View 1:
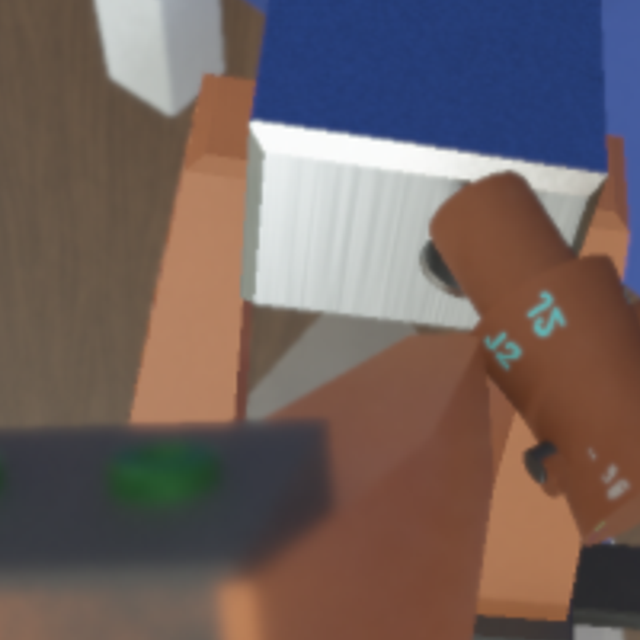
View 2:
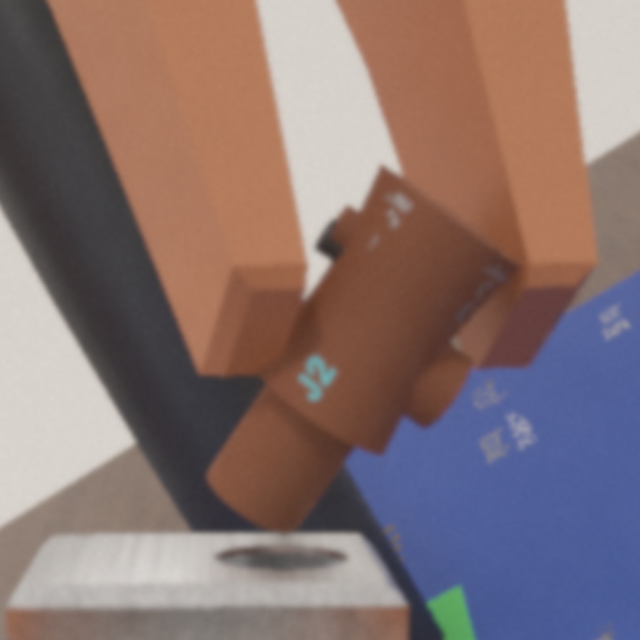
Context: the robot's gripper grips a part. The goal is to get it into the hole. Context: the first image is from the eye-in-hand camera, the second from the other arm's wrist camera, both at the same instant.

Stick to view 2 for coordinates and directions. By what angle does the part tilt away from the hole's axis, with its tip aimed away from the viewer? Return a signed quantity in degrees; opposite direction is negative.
9
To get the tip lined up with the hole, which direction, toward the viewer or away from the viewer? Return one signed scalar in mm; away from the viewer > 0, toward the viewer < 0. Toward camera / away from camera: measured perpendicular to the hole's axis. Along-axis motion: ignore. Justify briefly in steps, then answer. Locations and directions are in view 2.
View 2: tip at (250, 504), hole at (280, 557)
View 1: tip at (475, 203), hole at (481, 263)
Let g be the gap along the axis, d the offset away from view 2's camera, and s the offset to the right in view 2
s ≈ -3.2 mm
In view 2 it looks 5.6 mm out along the axis: 0.98 g + 0.19 d = 5.6
In view 1 it looks -5.9 mm out along the axis: 0.77 g - 0.62 d + 0.12 s = -5.9
Solving: g = 3.2 mm, d = 12.9 mm
Final answer: -12.9
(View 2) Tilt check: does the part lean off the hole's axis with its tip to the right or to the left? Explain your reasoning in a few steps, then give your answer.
Tip at (250, 504)
30 mm back along its center line: (420, 259)
If it were straight, that would be at (252, 205)
The difference has a component of 168.2 px to the right
At about 10.12 px/mm, that's 168.2 / 10.12 = 16.6 mm
Its back end leans asin(16.6 / 30) = 34° that way, so its tip points to the left
Final answer: Left
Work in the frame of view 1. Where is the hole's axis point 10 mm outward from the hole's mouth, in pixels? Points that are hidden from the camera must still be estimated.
(479, 337)
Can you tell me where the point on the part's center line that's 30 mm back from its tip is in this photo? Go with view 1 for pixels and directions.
(632, 453)
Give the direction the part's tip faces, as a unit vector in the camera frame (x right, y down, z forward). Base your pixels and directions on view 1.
[-0.52, -0.82, 0.23]
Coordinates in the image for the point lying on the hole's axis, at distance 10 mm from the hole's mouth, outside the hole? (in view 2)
(282, 454)
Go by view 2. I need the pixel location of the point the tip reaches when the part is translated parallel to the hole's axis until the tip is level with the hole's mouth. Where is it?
(249, 533)
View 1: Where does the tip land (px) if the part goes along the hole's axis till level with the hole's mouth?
(476, 180)
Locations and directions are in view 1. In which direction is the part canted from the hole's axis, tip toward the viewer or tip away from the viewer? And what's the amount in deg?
Toward, 16°
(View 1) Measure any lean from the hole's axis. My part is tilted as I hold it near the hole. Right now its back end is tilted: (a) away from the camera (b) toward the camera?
a
